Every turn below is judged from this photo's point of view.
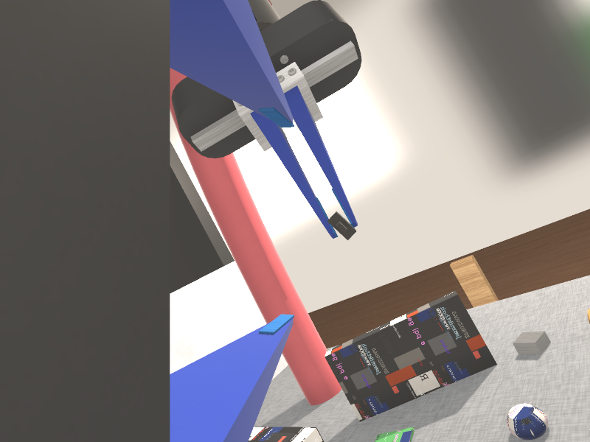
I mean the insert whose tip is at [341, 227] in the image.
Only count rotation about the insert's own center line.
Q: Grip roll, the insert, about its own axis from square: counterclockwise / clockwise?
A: Counterclockwise
